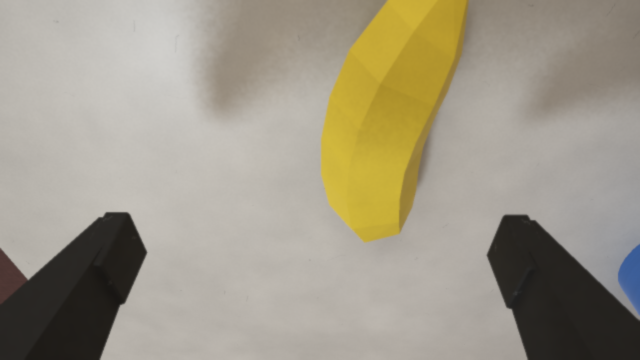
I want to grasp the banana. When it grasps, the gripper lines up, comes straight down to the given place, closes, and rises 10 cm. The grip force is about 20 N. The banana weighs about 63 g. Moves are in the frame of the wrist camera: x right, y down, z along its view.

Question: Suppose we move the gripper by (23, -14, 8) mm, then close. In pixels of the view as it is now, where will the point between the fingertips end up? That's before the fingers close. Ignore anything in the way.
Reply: (389, 187)

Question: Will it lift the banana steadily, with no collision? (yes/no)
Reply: no

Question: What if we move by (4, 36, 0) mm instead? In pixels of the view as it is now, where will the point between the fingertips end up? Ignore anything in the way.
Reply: (329, 356)

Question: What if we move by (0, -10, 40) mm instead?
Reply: (316, 195)

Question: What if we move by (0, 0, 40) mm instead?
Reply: (316, 220)
